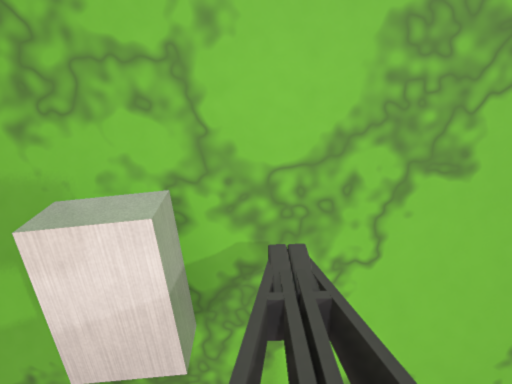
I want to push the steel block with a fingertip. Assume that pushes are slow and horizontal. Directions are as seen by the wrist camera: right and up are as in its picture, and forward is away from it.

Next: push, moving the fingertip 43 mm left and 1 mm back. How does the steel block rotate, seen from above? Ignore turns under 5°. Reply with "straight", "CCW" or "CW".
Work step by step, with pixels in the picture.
The push goes from [286, 256] to [139, 258].
In the picture, it goes mostly left.
The center of mass is at [120, 287].
The push's line passes above the center of mass.
Pushing left, above the center of mass, turns it counterclockwise.
Answer: CCW
